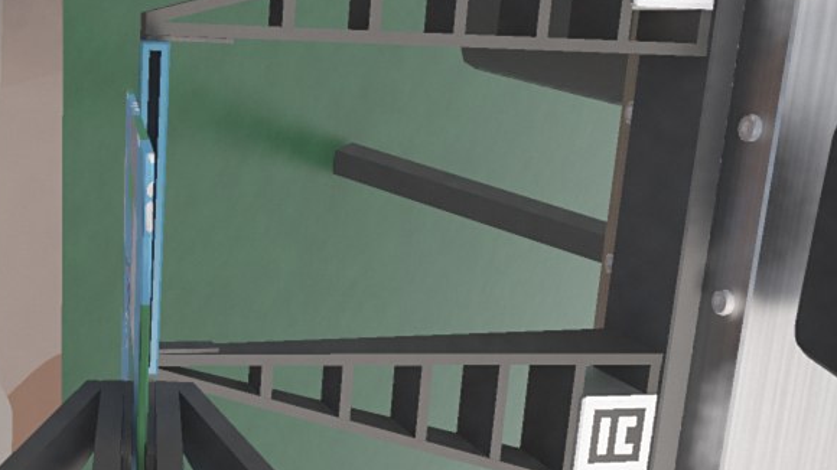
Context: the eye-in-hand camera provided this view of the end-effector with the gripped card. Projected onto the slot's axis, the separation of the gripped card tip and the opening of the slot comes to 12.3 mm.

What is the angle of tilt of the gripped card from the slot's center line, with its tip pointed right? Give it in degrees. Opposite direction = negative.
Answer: -1
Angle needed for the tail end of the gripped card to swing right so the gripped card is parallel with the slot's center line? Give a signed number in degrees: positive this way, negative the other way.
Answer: -1
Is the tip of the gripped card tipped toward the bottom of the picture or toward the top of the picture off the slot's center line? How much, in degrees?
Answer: 1° up
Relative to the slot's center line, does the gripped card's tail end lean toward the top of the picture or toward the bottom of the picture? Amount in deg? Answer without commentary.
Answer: 1° down
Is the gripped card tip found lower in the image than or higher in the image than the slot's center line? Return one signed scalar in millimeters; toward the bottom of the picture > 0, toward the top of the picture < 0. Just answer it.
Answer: 5.1
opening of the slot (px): [149, 214]
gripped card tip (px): [126, 257]
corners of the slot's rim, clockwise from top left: [149, 52], [161, 52], [150, 365], [138, 365]
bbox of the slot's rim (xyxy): [138, 52, 161, 365]
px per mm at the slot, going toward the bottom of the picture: 5.8
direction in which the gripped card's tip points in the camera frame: [-0.06, -0.25, 0.97]
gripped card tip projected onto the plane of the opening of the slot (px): [126, 243]
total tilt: 1°
